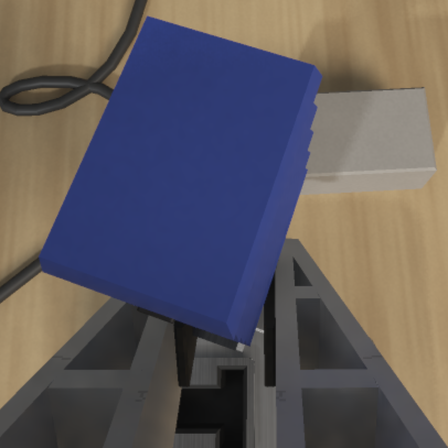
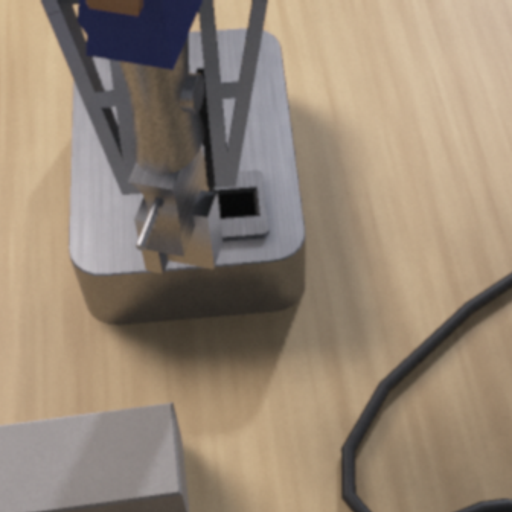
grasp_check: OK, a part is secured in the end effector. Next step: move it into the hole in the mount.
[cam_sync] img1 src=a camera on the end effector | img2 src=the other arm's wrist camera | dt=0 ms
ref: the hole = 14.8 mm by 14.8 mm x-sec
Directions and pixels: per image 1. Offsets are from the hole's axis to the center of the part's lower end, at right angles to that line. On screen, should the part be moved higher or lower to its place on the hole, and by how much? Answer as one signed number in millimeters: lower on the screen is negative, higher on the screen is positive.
-22.5 mm

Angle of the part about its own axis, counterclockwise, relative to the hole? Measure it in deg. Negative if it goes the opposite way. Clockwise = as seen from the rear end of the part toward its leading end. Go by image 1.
-18.7

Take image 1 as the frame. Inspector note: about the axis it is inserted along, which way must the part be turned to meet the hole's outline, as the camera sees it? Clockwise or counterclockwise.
counterclockwise

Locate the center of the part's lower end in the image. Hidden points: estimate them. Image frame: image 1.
[245, 288]

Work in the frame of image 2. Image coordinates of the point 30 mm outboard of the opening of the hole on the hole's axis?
[213, 108]

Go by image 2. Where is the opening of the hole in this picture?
[223, 203]

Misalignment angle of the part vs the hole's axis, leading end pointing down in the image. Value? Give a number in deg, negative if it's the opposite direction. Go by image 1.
-0.4

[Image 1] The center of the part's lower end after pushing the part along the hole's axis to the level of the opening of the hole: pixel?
[248, 294]

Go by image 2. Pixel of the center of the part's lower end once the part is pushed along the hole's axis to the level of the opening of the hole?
[192, 285]

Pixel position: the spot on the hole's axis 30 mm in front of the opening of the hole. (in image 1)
[187, 421]

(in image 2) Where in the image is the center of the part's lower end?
[187, 252]

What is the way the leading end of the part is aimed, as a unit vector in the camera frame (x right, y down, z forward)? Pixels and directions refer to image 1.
[0.02, 0.34, 0.94]

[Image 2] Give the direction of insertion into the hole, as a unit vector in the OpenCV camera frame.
[-0.01, 0.51, 0.86]

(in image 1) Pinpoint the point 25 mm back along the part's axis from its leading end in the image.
[238, 272]

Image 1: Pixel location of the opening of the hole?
[206, 408]

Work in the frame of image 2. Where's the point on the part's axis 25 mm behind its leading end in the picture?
[173, 170]

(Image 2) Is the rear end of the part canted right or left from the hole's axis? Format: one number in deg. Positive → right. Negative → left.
0.2
